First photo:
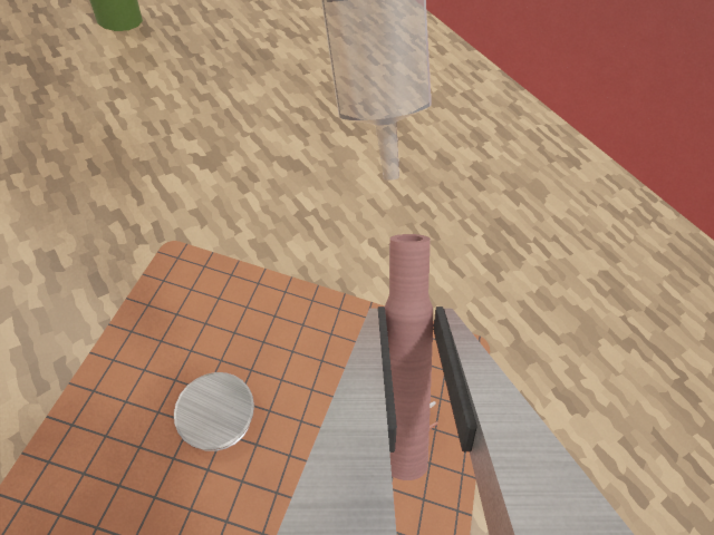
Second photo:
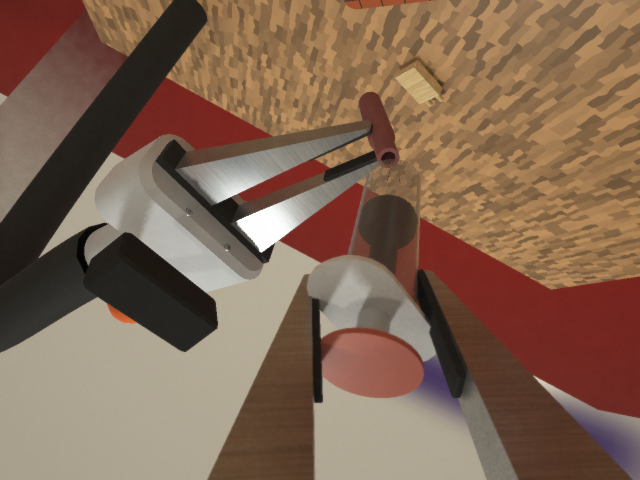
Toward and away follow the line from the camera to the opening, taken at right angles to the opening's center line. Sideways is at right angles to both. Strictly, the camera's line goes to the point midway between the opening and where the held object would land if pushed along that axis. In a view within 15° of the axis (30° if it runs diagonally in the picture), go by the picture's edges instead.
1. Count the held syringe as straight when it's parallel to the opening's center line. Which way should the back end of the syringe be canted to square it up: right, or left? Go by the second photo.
It should be canted right.
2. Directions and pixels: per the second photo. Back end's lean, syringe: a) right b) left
b
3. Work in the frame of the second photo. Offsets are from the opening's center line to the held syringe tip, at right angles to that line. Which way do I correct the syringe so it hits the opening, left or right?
left
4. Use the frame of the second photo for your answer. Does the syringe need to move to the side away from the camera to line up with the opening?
Yes
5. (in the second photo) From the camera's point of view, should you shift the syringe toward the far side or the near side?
The far side
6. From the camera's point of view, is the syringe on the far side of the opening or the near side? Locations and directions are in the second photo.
The near side
